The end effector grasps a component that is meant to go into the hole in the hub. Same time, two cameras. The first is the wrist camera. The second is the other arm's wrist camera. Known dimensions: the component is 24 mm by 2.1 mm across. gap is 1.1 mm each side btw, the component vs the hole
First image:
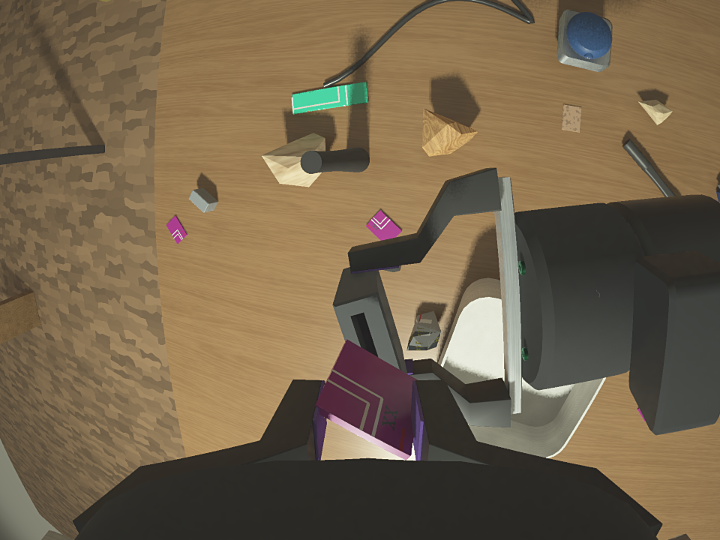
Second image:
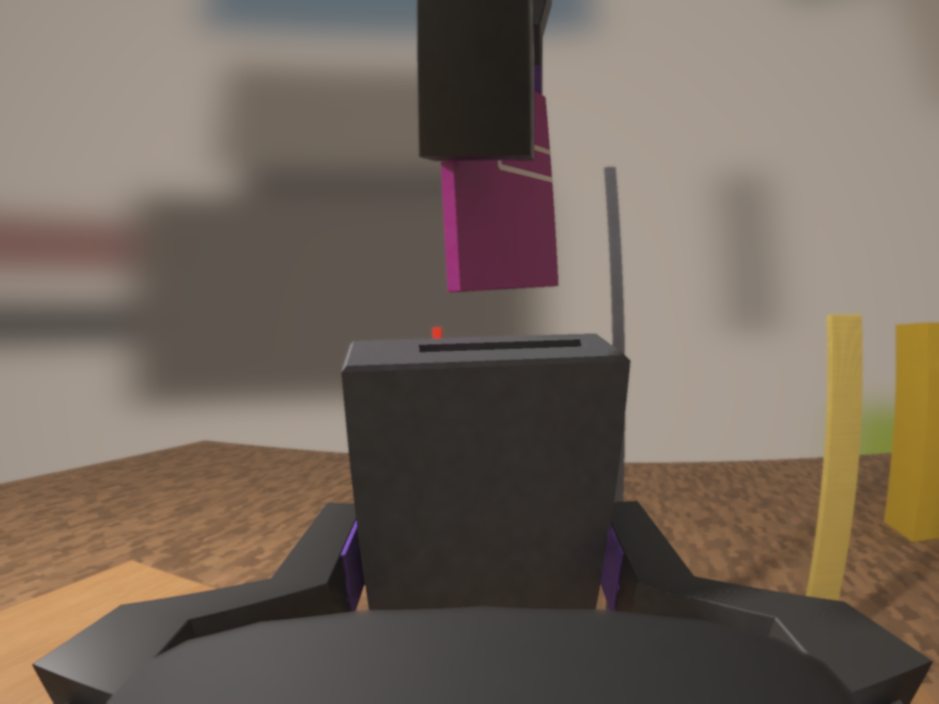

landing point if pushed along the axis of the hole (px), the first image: (381, 349)

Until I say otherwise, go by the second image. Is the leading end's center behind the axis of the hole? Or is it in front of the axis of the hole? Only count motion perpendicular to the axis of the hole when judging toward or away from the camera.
in front

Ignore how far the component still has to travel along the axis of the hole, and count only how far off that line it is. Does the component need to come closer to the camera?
No.
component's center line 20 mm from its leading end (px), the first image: (370, 403)
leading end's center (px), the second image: (509, 289)
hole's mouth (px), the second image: (504, 345)
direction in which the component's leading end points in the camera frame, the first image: [0.18, -0.29, 0.94]

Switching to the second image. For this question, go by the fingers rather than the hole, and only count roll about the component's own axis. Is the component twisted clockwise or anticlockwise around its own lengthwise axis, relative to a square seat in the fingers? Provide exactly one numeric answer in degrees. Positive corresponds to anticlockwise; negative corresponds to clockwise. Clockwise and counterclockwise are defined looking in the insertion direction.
-30

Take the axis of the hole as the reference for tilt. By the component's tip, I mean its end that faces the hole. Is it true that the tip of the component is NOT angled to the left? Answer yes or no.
yes

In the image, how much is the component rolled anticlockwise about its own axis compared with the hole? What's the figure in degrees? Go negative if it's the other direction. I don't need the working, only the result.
43
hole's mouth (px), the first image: (369, 352)
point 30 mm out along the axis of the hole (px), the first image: (369, 403)

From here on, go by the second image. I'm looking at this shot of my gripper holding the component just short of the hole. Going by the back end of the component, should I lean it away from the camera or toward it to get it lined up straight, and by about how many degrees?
Toward the camera, 10°

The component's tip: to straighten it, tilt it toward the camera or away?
Away, by 10°.
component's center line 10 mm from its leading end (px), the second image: (506, 219)
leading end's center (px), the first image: (381, 362)
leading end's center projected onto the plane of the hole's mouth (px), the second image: (508, 352)
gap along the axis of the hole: 9 mm
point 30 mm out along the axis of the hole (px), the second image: (506, 146)
